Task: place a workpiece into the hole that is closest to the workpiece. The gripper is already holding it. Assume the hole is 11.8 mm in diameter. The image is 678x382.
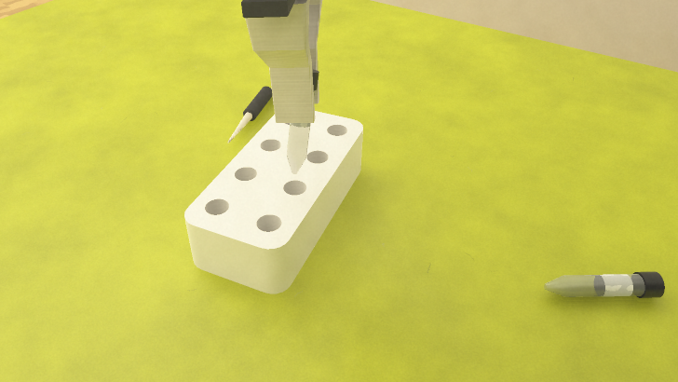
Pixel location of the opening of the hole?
[295, 187]

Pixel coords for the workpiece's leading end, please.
[294, 173]

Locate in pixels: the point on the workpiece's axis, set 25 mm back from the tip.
[300, 123]

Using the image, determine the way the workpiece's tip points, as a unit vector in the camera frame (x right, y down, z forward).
[-0.11, 0.93, 0.34]

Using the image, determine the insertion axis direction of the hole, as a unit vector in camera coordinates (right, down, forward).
[0.03, 0.79, 0.61]

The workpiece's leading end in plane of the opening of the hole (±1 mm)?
no

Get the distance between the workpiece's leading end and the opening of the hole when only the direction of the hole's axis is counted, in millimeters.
9.9 mm

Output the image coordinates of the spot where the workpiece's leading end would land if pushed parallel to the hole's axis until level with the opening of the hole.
[294, 188]

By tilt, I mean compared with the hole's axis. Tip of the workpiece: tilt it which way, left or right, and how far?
8.2° to the right

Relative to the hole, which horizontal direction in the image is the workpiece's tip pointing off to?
Left

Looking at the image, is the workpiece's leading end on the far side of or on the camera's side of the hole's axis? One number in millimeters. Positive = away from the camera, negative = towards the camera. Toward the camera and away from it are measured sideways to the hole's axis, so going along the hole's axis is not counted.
-0.9

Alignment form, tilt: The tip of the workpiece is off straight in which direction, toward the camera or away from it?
The tip is off straight by 17.9° toward the camera.

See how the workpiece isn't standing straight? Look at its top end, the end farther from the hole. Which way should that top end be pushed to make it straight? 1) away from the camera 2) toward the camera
2
